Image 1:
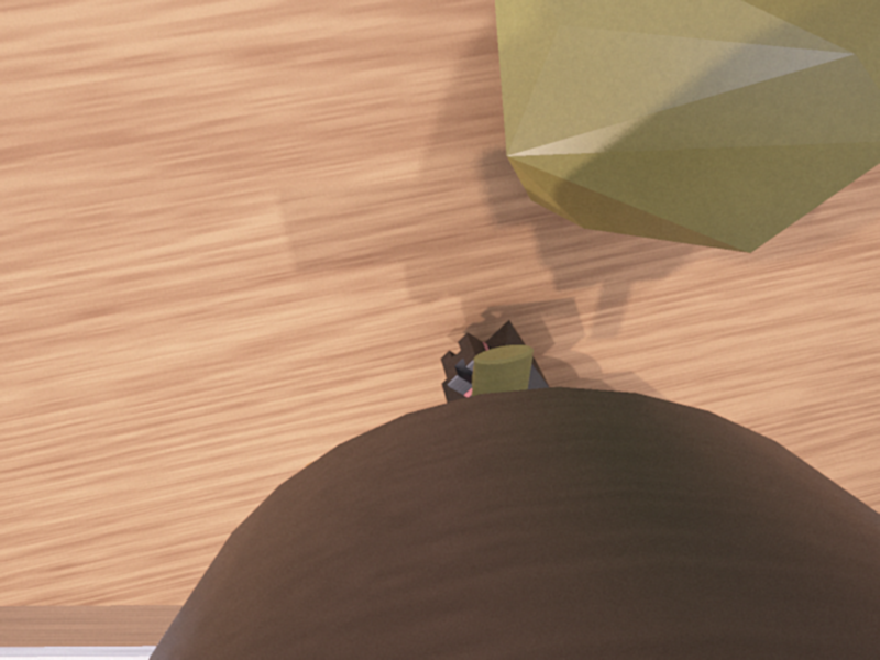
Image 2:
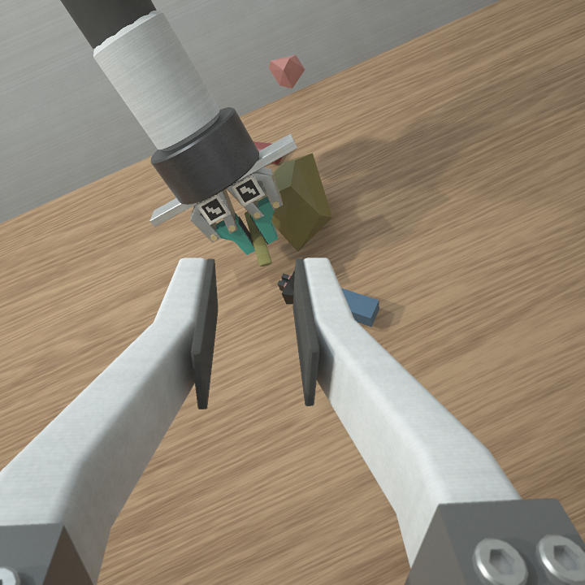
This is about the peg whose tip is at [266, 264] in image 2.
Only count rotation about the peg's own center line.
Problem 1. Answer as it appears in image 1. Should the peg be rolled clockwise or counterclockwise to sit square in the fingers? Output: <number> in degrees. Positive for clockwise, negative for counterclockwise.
17.2

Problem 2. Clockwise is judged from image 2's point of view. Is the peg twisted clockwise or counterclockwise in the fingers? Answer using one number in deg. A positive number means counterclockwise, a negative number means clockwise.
-17.2

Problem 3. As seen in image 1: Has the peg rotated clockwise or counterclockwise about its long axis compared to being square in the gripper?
counterclockwise
